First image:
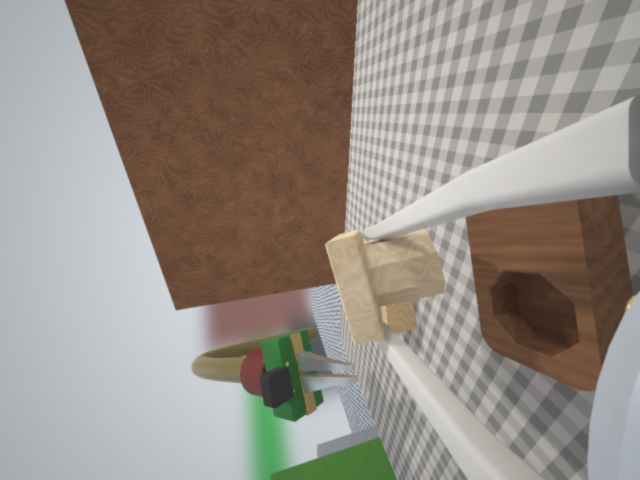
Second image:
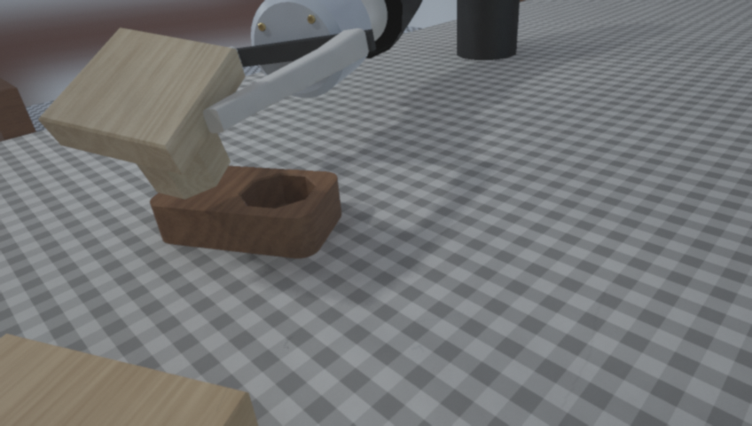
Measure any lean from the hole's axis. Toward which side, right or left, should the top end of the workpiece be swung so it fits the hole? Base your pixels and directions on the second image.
right
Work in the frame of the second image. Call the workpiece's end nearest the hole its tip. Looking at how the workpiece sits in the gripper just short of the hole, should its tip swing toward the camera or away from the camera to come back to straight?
Its tip should swing 26° toward the camera.
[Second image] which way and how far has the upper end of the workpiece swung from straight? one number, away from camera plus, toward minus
-26°
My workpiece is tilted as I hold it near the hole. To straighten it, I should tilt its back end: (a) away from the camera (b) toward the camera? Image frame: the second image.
a
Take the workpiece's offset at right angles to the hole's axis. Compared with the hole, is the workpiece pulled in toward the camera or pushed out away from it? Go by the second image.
Pulled in
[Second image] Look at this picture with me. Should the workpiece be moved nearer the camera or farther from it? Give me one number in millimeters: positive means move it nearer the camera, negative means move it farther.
-8 mm
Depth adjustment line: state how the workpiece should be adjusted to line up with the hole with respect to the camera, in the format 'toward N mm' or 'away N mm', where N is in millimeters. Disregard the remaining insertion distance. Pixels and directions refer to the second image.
away 8 mm
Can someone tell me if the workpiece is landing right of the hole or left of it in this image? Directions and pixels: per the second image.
It's landing left of it.
